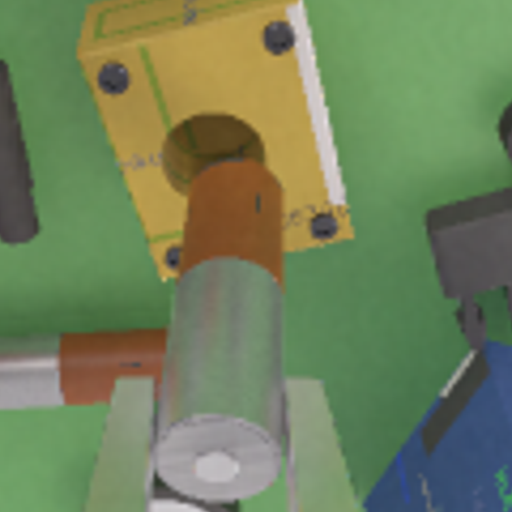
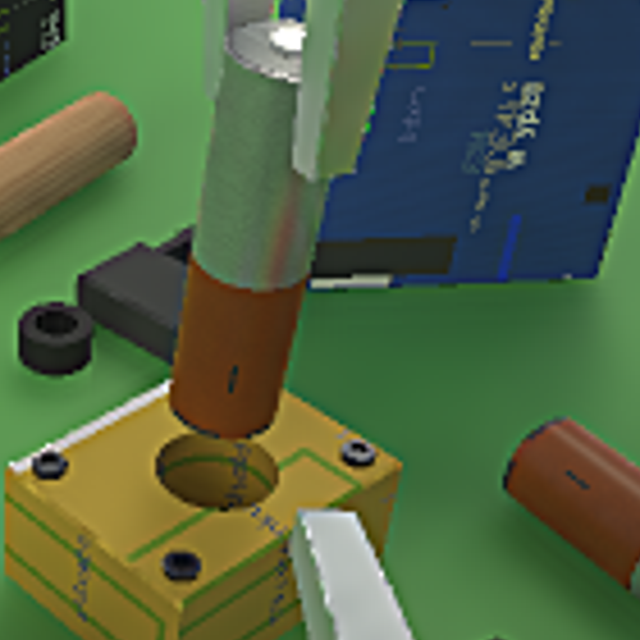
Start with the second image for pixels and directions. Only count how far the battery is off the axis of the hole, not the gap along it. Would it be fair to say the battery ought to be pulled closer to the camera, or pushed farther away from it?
pulled

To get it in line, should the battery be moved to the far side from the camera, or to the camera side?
To the camera side, 5.1 mm.

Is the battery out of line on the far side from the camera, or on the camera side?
On the far side from the camera, 5.1 mm.

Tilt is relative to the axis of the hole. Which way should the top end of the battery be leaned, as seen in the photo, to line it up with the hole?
Left

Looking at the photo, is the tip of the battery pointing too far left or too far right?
It's pointing too far left.

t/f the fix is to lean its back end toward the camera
false

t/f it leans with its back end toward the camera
true
